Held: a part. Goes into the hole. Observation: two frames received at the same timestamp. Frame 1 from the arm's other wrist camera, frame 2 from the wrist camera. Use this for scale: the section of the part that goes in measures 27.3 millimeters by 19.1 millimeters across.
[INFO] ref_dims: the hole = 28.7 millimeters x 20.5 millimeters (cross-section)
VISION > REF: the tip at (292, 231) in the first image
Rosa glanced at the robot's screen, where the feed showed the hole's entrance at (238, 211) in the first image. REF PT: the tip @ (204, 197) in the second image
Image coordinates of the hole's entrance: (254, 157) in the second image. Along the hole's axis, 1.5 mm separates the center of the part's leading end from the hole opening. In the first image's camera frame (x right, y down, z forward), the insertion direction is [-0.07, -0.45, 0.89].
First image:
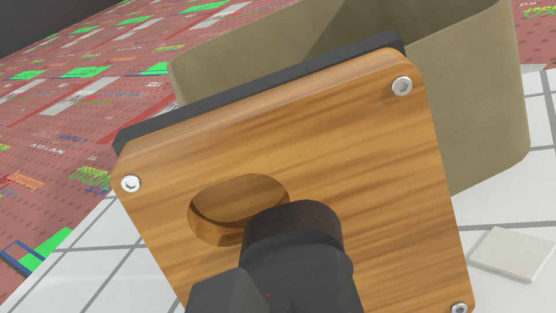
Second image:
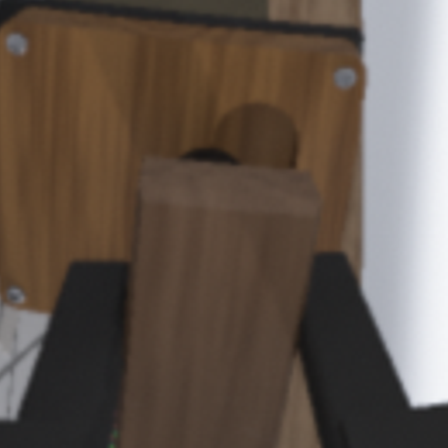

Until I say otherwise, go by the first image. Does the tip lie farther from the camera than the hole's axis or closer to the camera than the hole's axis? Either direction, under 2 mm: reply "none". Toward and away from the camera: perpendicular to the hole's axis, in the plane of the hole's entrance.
farther

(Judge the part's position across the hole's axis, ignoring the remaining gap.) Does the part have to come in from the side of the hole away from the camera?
Yes

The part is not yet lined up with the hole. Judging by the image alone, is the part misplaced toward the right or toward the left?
Toward the right

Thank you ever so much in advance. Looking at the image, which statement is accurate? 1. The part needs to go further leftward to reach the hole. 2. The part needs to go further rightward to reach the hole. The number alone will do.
1

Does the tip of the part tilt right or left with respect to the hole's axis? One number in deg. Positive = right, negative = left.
6

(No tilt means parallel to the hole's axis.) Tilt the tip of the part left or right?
Left

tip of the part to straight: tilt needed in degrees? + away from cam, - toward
-2°

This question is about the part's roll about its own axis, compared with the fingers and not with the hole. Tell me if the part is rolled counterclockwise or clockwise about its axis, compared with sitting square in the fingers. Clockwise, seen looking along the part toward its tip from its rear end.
clockwise
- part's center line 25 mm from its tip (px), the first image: (291, 291)
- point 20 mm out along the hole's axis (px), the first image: (239, 257)
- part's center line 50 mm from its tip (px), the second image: (208, 295)
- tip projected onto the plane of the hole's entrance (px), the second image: (205, 194)
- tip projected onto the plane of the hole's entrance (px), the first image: (291, 228)
